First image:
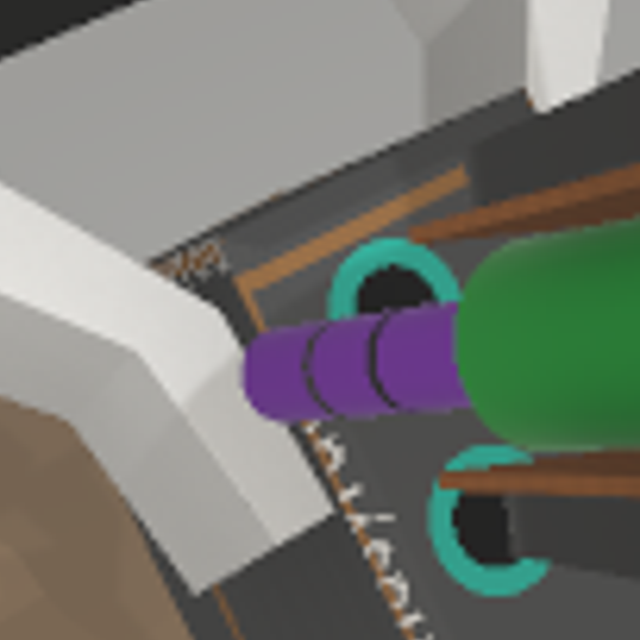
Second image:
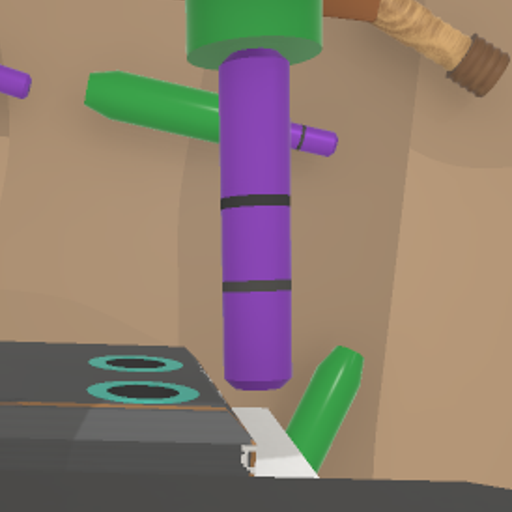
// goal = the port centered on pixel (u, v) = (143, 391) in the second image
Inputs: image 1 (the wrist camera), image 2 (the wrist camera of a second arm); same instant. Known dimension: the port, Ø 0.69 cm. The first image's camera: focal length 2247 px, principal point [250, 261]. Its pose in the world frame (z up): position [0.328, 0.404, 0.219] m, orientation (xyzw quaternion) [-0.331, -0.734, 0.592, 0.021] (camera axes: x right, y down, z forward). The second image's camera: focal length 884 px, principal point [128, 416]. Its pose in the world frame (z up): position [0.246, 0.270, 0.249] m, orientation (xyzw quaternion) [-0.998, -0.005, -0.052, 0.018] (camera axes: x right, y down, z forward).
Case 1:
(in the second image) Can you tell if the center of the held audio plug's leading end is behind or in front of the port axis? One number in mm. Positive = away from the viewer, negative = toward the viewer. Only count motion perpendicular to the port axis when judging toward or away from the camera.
1.2
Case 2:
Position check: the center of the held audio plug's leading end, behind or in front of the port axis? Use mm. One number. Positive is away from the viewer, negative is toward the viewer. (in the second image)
1.2
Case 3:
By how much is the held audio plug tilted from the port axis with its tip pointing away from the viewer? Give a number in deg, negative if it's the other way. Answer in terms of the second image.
-4
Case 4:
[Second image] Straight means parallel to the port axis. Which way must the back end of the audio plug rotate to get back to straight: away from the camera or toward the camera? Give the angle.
Toward the camera, 4°
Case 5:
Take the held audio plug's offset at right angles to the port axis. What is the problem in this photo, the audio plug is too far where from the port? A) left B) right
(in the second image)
B
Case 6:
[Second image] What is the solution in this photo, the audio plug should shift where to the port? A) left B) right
A
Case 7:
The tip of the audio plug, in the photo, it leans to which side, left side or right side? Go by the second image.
right
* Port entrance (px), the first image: [397, 313]
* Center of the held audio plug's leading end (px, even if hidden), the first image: [275, 376]
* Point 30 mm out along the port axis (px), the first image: [636, 244]
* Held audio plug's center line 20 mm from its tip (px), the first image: [442, 356]
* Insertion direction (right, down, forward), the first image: [-0.40, 0.15, 0.90]
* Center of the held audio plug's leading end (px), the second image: [257, 387]
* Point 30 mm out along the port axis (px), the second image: [156, 52]
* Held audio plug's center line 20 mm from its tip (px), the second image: [255, 169]
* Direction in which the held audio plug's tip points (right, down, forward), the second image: [0.03, 0.99, 0.14]
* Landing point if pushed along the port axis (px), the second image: [257, 395]
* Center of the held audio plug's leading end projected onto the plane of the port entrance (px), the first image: [270, 377]
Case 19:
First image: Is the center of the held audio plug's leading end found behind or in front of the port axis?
In front
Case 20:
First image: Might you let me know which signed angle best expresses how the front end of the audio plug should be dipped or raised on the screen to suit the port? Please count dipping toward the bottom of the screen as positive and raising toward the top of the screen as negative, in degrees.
+4°
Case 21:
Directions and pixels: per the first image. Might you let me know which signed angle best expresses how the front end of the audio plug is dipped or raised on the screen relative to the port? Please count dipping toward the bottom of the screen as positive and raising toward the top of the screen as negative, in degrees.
-4°
